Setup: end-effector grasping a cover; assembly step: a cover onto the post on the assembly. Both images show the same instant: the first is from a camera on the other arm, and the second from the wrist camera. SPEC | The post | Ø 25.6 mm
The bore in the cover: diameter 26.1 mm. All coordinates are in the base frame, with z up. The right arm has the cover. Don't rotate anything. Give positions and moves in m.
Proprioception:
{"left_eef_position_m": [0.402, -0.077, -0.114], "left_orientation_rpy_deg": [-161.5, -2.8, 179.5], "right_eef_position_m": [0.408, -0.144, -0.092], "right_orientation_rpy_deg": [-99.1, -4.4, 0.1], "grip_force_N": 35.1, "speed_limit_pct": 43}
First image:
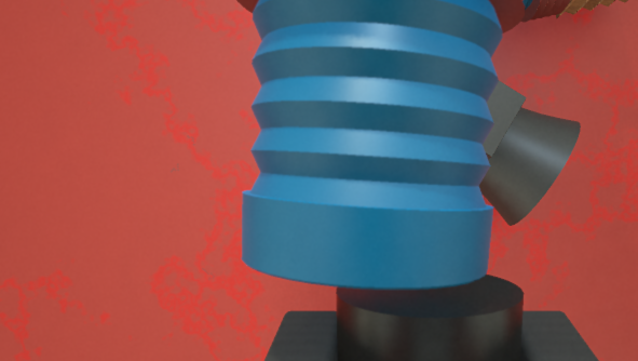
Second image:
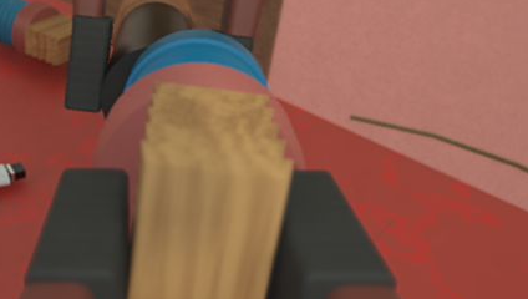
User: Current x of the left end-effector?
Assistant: 0.402
